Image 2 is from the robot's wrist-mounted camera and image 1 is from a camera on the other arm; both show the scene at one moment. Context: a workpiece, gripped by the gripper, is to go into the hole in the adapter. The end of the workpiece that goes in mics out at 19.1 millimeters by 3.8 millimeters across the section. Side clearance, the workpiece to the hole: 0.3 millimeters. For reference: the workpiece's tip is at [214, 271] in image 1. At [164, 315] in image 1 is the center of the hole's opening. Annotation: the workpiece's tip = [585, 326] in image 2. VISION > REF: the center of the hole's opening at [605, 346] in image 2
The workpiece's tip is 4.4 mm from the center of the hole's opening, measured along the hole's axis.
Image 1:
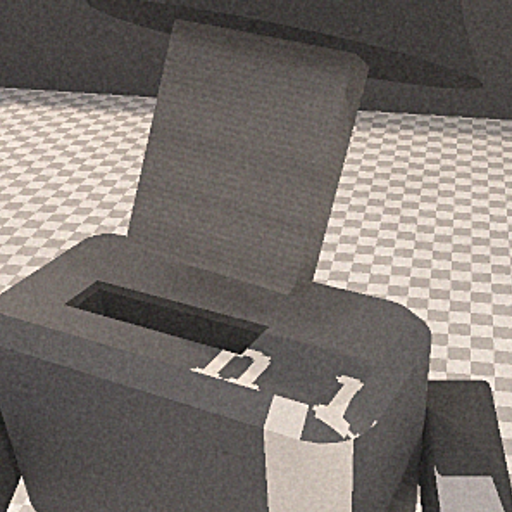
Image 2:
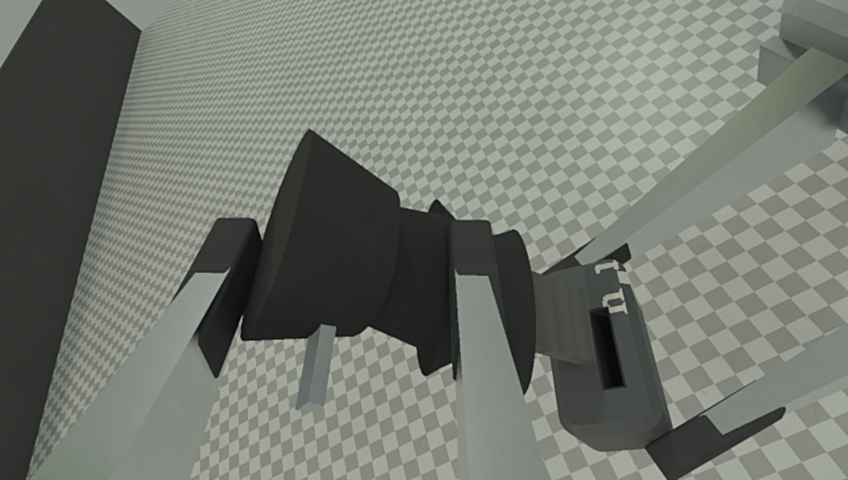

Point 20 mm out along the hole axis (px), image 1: [135, 114]
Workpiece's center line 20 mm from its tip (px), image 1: [265, 62]
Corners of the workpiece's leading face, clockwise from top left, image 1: [128, 246], [149, 250], [303, 297], [287, 295]
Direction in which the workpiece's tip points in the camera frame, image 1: [-0.27, 0.95, 0.17]
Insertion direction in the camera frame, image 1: [-0.01, 0.78, 0.63]
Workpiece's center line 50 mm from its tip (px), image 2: [407, 271]
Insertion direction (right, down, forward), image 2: [0.48, 0.47, 0.74]
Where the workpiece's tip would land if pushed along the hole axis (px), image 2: [589, 332]
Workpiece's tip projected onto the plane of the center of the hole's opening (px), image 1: [218, 310]

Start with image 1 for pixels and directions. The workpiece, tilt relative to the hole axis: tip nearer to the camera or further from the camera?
Nearer

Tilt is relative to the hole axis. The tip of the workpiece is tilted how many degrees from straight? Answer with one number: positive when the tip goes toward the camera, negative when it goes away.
+25°

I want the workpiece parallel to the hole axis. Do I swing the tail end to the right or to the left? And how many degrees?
Left, 20 deg

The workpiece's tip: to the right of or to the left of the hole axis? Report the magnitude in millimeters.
Right, 5.4 mm

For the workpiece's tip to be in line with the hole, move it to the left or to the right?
Left

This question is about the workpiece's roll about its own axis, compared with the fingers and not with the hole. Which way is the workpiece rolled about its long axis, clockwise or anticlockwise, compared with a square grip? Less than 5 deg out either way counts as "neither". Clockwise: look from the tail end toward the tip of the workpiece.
neither

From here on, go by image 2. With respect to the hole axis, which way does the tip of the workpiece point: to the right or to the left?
Right

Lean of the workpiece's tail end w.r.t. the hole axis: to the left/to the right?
Left
